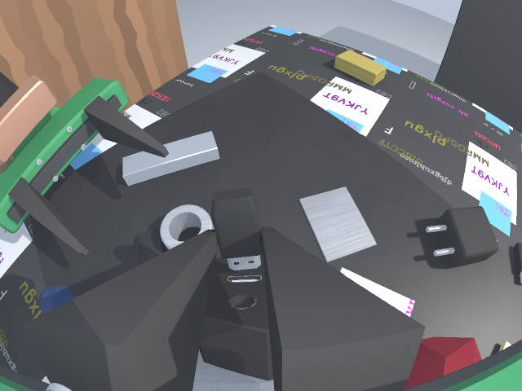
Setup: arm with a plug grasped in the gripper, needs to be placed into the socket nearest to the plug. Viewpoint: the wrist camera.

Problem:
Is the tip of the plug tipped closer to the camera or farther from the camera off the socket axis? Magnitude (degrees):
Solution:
farther, 18.3°
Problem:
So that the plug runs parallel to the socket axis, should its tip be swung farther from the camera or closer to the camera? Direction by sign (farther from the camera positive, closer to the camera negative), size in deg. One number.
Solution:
-18.3
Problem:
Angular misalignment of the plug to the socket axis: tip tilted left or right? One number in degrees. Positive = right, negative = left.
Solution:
5.0
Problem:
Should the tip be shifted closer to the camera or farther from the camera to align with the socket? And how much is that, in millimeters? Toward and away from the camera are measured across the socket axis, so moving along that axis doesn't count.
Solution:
closer, 1 mm
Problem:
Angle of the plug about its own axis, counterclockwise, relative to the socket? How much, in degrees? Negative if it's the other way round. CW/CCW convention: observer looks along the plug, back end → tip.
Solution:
1.0
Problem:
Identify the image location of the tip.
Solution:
(245, 266)
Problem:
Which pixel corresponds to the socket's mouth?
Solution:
(244, 278)
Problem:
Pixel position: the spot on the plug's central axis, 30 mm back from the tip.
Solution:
(234, 208)
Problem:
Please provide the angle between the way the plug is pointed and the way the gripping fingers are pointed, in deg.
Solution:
71.6°
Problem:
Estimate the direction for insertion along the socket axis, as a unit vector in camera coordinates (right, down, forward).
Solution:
[0.04, 0.98, 0.19]
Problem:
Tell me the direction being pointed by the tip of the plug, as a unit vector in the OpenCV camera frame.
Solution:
[0.10, 0.87, 0.49]
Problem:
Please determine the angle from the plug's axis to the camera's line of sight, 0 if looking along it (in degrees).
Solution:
46.7°
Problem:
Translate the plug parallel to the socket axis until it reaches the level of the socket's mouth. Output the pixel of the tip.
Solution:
(245, 277)
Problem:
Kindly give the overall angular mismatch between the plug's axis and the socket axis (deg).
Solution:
18.9°
